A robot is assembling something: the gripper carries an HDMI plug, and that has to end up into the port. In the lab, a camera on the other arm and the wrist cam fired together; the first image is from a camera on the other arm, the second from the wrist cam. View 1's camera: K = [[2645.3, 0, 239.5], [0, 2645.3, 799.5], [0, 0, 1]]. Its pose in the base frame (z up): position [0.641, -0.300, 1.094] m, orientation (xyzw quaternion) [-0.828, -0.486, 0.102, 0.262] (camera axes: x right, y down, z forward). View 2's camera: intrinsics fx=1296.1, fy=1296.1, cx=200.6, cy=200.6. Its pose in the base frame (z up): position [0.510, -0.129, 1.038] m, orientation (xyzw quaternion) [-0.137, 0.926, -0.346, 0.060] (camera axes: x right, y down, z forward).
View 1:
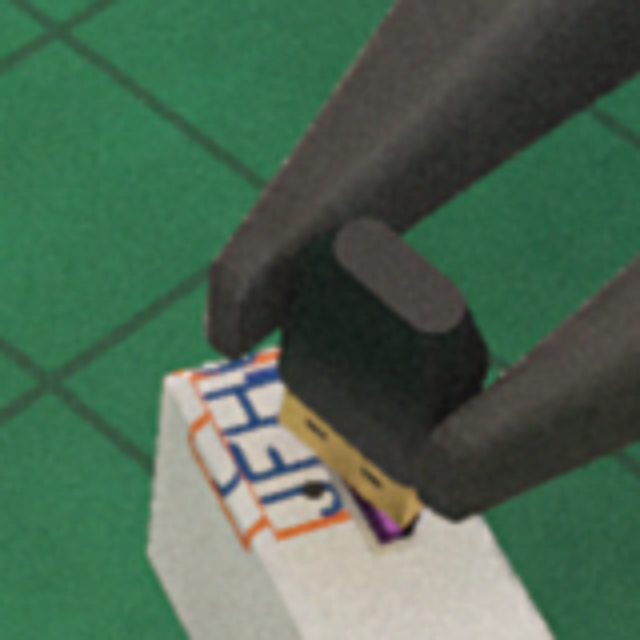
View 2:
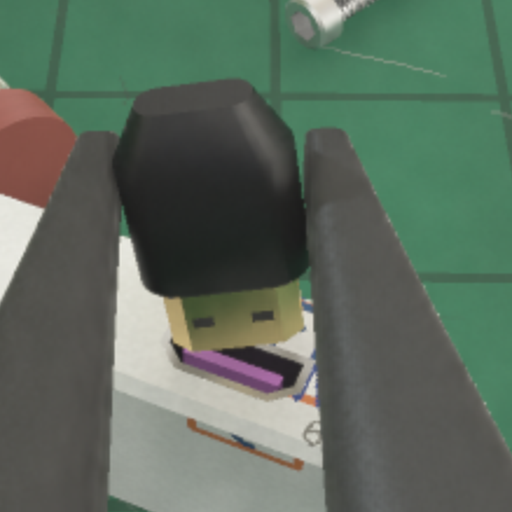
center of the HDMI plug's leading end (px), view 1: (357, 458)
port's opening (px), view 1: (369, 474)
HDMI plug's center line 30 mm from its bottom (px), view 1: (399, 278)
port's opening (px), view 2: (232, 359)
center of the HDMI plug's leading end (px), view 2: (238, 334)
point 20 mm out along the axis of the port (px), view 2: (233, 241)
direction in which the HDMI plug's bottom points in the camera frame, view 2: [0.16, 0.78, 0.60]
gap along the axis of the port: 2.7 mm
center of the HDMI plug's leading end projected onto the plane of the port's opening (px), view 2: (238, 348)
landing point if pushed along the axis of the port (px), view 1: (353, 479)
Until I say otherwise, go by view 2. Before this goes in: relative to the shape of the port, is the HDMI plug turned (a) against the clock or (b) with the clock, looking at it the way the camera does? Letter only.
a
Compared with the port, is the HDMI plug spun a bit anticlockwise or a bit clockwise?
anticlockwise
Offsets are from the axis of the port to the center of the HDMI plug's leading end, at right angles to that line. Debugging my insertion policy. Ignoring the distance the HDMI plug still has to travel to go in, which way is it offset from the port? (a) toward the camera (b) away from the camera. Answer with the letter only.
b
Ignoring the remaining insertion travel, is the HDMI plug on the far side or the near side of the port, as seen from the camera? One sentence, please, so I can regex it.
It is on the far side.
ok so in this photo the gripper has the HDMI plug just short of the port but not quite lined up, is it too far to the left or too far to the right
too far to the right
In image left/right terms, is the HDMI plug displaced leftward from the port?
No
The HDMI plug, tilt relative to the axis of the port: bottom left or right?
right
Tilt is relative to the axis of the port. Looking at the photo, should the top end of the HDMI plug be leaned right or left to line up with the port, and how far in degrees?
Right, 8°
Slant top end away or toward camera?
toward
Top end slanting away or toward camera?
away
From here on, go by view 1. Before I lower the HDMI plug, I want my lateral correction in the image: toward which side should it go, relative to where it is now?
The right.
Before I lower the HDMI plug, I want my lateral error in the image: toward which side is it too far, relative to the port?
The left.
